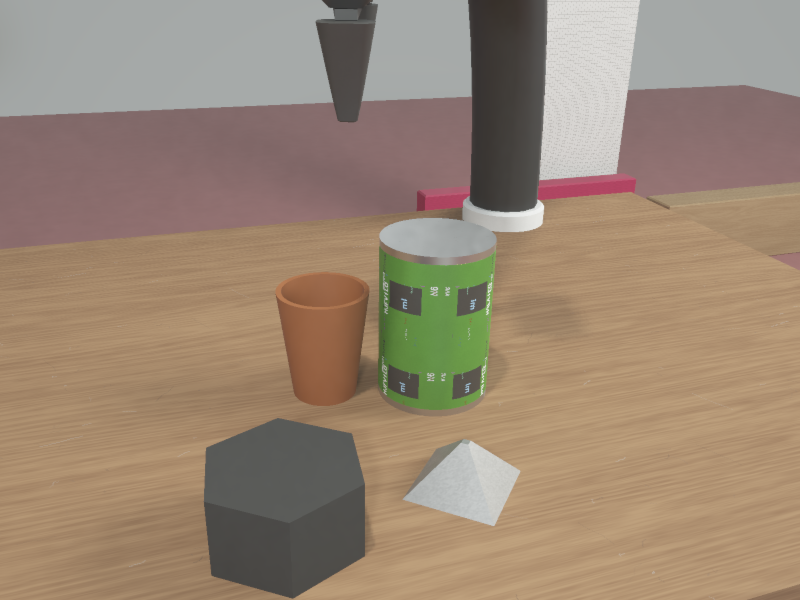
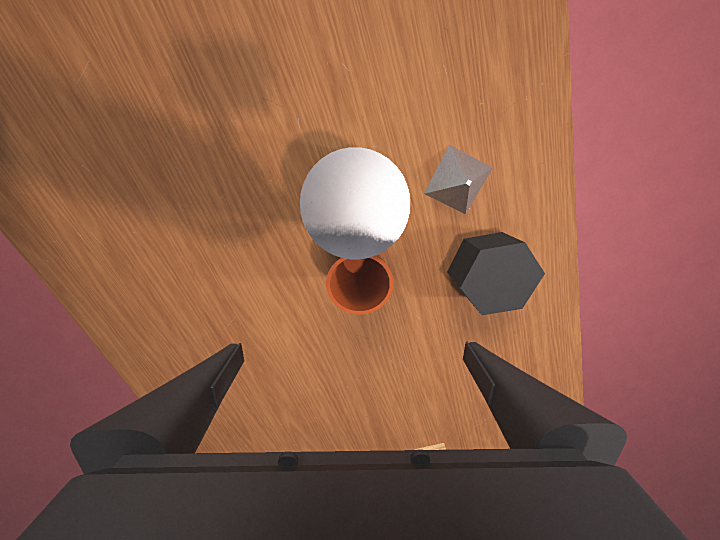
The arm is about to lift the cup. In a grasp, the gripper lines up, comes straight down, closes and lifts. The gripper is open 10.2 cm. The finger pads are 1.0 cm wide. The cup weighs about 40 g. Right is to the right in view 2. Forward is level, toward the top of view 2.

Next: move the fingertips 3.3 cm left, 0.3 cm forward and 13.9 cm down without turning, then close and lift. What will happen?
A finger hits the cup on the way in.

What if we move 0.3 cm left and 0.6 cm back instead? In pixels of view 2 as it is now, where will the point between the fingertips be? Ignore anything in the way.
(348, 362)

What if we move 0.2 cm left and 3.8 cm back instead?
(351, 412)
